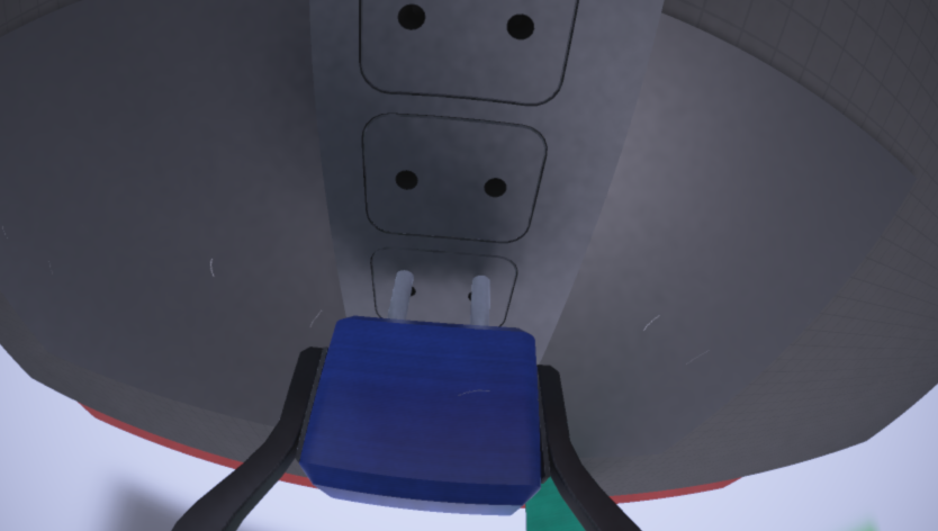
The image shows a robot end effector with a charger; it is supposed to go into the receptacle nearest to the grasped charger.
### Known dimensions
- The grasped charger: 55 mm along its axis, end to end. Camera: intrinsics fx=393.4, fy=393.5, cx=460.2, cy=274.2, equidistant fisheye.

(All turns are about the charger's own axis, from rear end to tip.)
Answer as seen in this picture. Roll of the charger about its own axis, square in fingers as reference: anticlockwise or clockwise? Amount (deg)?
4 deg anticlockwise
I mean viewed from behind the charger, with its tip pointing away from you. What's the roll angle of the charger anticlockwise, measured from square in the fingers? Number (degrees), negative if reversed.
4
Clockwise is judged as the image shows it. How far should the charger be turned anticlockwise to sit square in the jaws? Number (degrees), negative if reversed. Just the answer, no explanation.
-4
